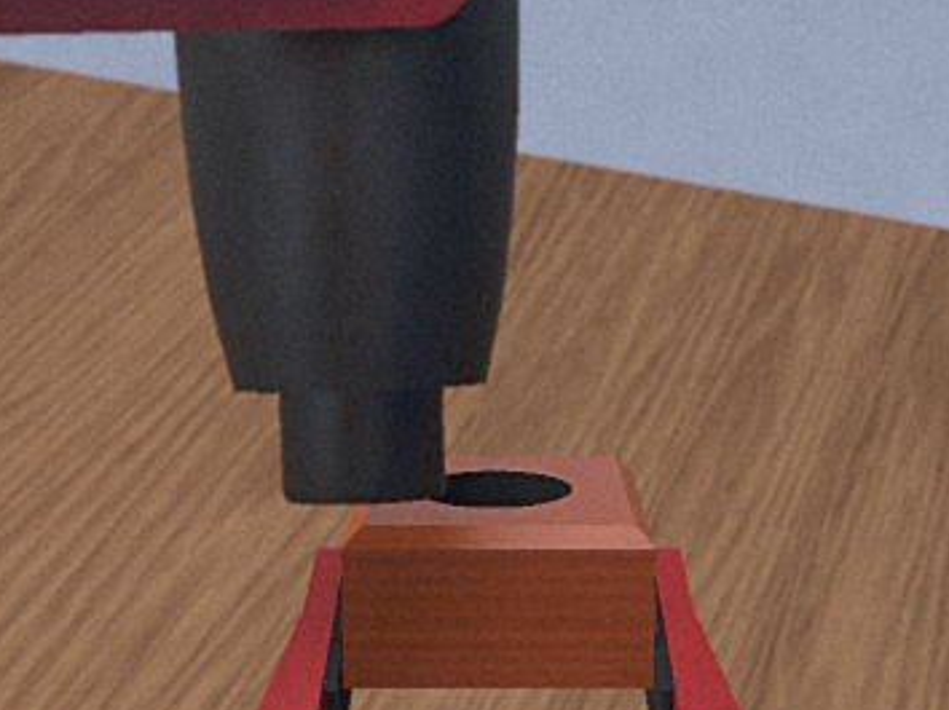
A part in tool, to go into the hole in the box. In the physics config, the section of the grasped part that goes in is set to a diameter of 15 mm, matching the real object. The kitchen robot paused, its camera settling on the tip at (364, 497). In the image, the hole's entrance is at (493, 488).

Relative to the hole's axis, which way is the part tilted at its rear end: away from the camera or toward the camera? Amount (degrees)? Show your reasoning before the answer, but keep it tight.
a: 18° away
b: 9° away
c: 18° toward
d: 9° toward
If it were straight, the part would be seen about 76° from end-on
It's seen about 85° from end-on
Its rear end leans 85 - 76 = 9° away from the camera, so its tip points toward the camera
=> b

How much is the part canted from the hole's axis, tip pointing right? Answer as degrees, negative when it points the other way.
1

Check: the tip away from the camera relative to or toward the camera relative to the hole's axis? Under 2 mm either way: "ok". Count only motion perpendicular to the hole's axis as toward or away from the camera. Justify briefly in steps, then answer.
Tip at (364, 497), hole at (493, 488)
Gap along the axis ≈ 5.0 mm
Pushed straight in, it lands at (365, 550)
Its miss has a component of 60.3 px toward the camera
Scale that way ≈ 2.57 px/mm
Offset = 60.3 / 2.57 = 23.5 mm
=> toward

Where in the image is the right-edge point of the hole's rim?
(572, 487)

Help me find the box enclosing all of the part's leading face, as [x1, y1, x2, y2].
[286, 490, 441, 505]

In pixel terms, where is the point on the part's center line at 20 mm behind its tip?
(356, 278)

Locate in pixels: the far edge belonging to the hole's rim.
(490, 470)

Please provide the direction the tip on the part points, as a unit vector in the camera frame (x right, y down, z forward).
[0.03, 1.00, 0.05]

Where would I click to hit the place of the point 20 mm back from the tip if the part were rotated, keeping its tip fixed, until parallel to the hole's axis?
(361, 280)
